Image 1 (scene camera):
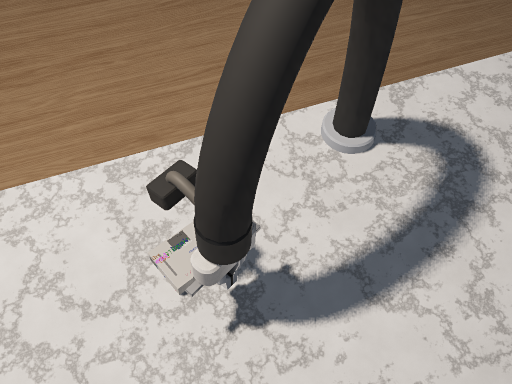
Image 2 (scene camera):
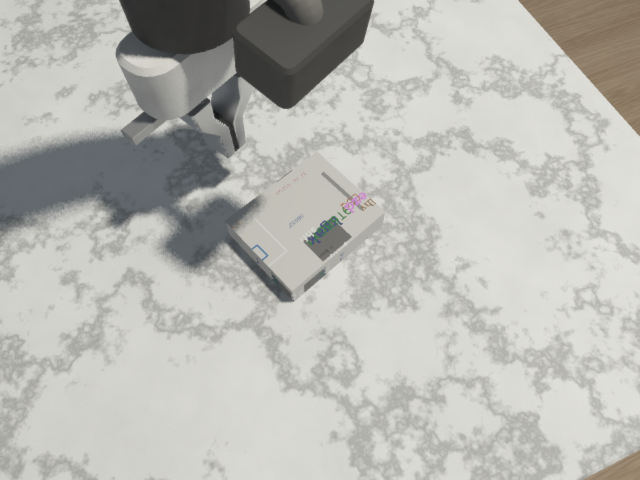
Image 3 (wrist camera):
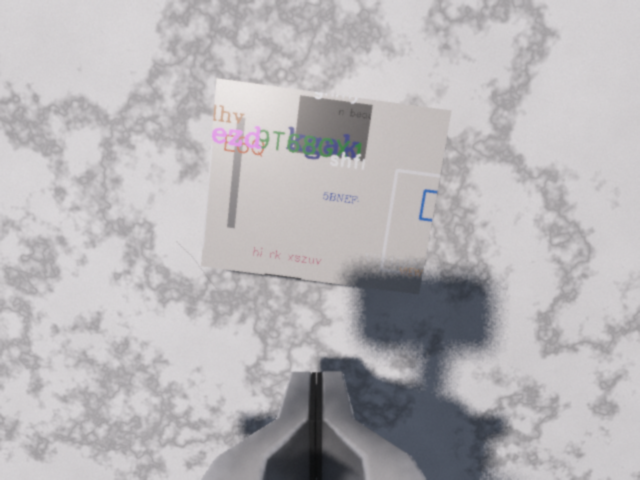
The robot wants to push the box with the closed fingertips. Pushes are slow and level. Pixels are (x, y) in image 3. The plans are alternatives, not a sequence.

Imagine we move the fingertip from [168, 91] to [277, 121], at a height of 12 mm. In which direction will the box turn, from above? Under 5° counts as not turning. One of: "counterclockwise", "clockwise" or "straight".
clockwise

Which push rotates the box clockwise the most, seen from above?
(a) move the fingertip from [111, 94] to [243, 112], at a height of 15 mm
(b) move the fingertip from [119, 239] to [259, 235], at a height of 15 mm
(a)

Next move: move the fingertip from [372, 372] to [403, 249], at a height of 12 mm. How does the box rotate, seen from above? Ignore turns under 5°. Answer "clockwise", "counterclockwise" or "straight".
counterclockwise

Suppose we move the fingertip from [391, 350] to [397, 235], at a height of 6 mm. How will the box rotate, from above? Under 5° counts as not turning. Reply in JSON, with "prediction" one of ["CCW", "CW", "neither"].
{"prediction": "CCW"}

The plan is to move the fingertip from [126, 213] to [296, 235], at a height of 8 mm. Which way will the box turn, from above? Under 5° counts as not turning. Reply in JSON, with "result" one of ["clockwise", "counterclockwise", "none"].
{"result": "counterclockwise"}

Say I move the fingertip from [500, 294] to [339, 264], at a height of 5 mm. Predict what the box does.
It slides, and turns clockwise by about 25° (seen from above).
